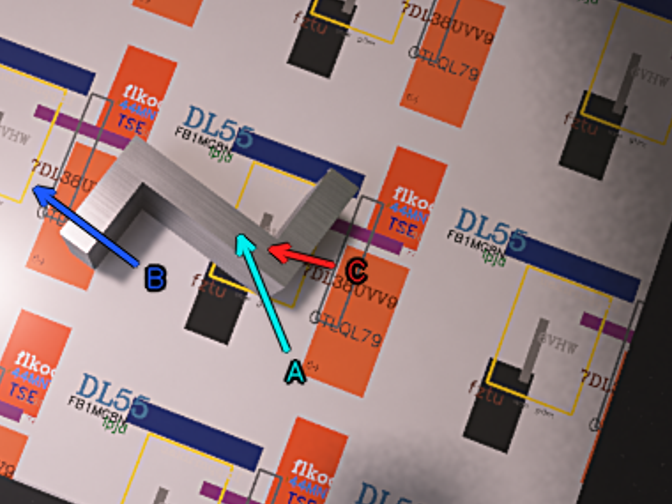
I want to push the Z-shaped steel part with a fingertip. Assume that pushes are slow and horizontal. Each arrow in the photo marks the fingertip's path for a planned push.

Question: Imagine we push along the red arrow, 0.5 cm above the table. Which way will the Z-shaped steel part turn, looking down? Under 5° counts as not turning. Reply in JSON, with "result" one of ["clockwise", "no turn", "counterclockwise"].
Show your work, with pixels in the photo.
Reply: The push goes from (332, 265) to (272, 249).
In the photo, it goes mostly left.
The center of mass is at (204, 223). Projected to the push's height, it's at (200, 231).
The push's line passes through the center of mass.
Pushing left, through the center of mass, slides it with almost no turn.
Answer: {"result": "no turn"}
